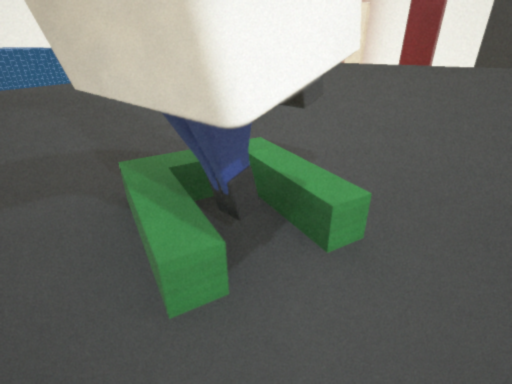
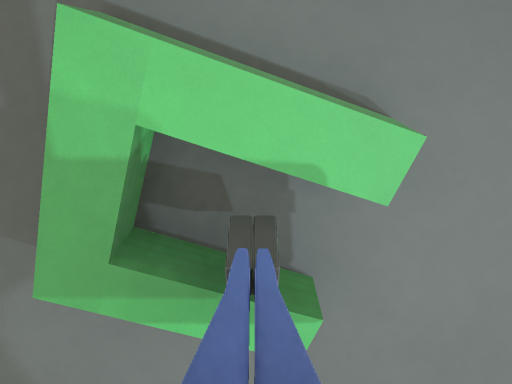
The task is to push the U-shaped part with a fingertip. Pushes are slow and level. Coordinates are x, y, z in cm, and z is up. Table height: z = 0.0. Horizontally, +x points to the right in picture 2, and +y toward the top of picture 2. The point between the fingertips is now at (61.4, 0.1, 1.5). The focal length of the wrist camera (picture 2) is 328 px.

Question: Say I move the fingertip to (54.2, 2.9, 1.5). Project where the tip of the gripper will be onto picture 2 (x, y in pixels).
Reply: (34, 157)

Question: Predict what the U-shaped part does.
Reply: It slides along with almost no turn.

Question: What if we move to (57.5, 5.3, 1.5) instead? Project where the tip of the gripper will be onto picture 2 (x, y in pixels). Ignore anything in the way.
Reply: (120, 81)
